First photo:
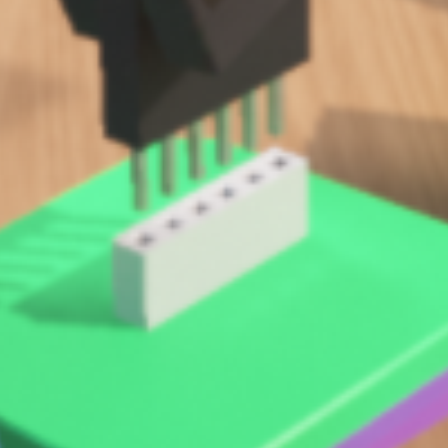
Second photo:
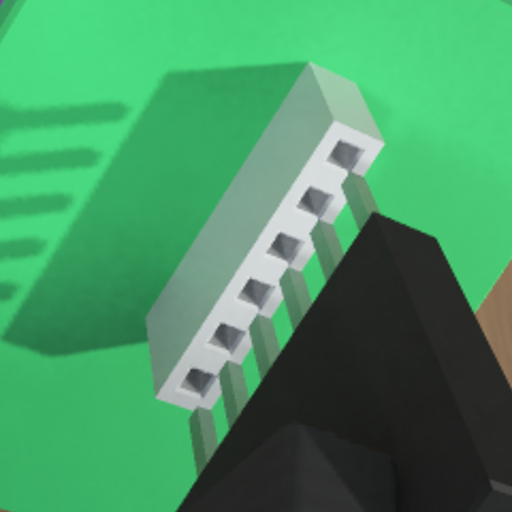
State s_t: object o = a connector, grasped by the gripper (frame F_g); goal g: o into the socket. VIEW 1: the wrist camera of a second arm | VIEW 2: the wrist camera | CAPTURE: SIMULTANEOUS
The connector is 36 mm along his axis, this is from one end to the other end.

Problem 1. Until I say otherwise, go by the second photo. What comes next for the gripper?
It's lined up and straight, so guide it straight in.
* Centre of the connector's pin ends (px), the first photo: (209, 170)
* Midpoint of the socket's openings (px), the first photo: (211, 199)
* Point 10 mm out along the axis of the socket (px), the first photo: (210, 127)
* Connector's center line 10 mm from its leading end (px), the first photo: (208, 98)
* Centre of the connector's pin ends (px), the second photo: (275, 300)
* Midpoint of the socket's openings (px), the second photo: (269, 271)
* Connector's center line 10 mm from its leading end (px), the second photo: (298, 384)
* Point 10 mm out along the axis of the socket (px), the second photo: (290, 350)
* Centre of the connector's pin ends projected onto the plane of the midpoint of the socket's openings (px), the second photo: (267, 270)
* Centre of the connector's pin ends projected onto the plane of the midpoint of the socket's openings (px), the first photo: (210, 198)
